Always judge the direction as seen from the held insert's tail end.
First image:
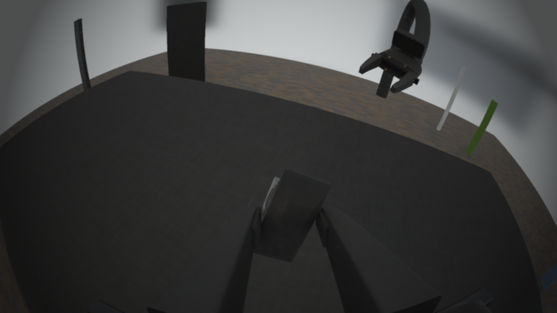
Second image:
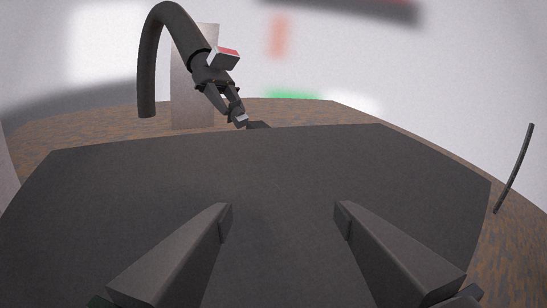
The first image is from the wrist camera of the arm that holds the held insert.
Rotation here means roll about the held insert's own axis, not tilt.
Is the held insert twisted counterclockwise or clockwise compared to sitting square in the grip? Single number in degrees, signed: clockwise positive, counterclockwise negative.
23
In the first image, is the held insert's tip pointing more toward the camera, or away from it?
away
